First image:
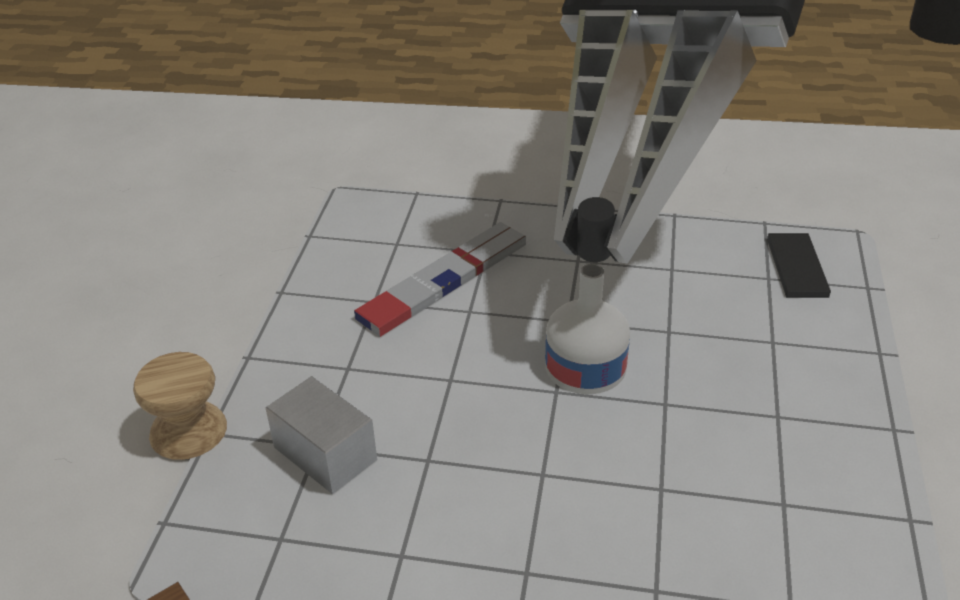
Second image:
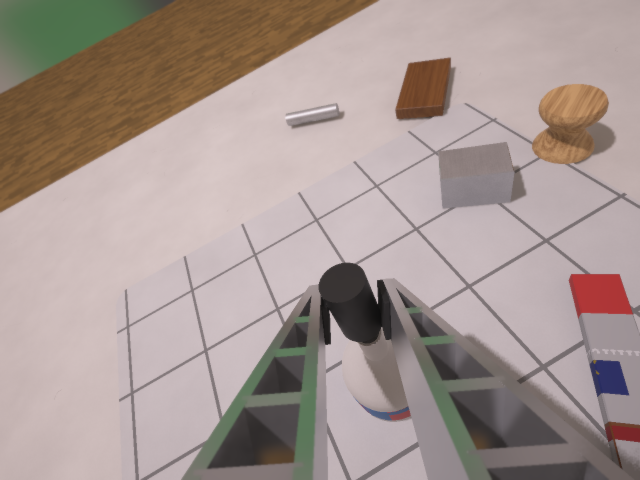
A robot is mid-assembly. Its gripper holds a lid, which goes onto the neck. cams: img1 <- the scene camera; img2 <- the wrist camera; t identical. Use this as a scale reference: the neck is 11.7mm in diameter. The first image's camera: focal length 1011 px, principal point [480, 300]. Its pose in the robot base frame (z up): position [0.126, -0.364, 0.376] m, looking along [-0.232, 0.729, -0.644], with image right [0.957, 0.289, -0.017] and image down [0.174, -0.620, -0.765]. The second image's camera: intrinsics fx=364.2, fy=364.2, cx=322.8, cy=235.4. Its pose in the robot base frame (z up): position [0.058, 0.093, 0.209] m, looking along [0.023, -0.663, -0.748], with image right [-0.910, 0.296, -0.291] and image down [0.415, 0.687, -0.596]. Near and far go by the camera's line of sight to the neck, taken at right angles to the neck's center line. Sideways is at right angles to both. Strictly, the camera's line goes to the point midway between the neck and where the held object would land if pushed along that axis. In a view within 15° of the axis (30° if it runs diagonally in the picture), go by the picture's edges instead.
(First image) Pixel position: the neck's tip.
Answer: [592, 270]

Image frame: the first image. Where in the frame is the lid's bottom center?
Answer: [594, 250]

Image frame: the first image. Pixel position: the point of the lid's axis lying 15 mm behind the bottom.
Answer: [595, 227]

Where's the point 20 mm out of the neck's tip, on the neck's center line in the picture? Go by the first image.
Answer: [594, 238]

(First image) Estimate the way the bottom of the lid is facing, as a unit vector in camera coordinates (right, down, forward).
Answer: [0.05, 0.68, 0.73]

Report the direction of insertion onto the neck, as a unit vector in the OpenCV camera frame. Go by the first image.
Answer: [0.02, 0.76, 0.64]

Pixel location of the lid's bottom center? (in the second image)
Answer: [361, 322]

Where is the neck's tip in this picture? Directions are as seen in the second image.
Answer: [367, 332]

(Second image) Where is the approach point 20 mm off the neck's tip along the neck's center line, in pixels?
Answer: [357, 311]

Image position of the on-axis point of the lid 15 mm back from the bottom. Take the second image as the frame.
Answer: [351, 301]

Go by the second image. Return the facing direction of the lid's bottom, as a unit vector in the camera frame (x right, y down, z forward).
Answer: [0.33, 0.68, 0.66]

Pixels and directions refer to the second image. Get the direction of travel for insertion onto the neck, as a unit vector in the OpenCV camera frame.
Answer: [0.29, 0.60, 0.75]

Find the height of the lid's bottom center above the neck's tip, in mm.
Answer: 12

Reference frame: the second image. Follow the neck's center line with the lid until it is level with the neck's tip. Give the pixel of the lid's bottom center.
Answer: [367, 334]

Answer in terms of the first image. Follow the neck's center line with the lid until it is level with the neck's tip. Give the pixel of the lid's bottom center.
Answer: [593, 269]

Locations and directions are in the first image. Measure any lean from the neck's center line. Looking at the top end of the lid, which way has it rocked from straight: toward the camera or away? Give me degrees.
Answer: Toward the camera, 7.4°

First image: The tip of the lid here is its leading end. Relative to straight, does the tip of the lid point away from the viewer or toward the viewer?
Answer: away

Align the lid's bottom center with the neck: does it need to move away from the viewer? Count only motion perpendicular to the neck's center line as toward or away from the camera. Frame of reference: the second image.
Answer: yes

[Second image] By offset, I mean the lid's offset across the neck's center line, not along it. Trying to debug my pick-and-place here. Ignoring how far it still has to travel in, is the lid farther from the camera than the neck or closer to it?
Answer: Closer
